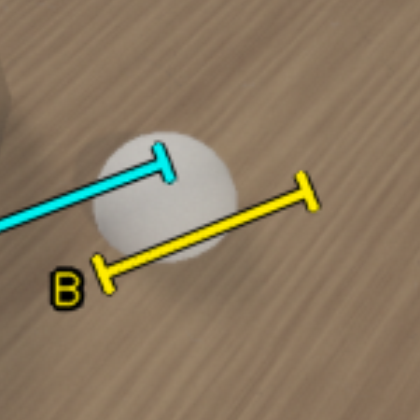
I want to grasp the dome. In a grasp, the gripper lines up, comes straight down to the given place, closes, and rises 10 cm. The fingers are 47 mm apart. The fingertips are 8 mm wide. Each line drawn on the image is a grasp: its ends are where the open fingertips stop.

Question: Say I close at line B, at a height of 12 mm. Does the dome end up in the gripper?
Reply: No.
